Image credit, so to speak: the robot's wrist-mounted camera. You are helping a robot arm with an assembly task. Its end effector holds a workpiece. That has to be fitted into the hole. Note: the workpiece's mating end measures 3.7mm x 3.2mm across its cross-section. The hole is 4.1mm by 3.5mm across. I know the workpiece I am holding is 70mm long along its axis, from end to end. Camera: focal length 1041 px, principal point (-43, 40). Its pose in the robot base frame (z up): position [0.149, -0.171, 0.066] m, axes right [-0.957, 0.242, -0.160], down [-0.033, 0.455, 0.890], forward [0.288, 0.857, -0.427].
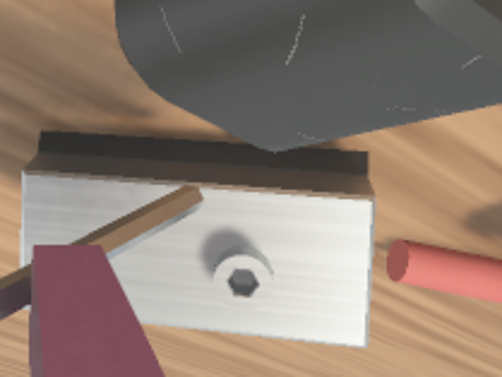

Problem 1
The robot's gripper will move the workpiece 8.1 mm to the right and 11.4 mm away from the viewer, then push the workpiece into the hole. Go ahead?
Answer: No. Tilt the workpiece's back end 22 deg to the right and 4 deg toward the viewer, pivoting on its leading end. Then make that move, and slide it straight in.
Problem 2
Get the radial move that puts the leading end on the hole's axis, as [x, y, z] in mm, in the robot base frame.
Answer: [-6.9, 6.7, 10.2]
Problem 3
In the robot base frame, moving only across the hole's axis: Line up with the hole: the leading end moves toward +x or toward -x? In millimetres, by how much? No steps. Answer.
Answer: -x, 6.9 mm
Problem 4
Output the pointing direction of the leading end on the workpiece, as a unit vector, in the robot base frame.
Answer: [-0.36, 0.76, -0.53]
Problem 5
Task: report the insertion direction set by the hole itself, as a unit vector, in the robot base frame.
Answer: [0.01, 0.84, -0.54]
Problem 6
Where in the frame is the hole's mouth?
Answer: (242, 283)
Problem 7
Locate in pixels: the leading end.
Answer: (192, 197)
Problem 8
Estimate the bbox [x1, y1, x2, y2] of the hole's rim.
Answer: [228, 270, 257, 296]
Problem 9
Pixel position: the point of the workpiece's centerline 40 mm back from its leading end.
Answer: (25, 286)
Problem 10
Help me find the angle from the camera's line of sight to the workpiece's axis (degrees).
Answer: 30 deg
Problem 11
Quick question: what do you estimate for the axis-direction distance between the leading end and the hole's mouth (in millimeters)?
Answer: 2.6 mm
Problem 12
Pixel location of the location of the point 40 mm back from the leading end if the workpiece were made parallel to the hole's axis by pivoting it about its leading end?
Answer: (166, 297)
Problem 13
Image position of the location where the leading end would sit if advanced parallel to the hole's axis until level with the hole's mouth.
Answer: (193, 192)
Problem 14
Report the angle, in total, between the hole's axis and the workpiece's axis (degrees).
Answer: 22 deg
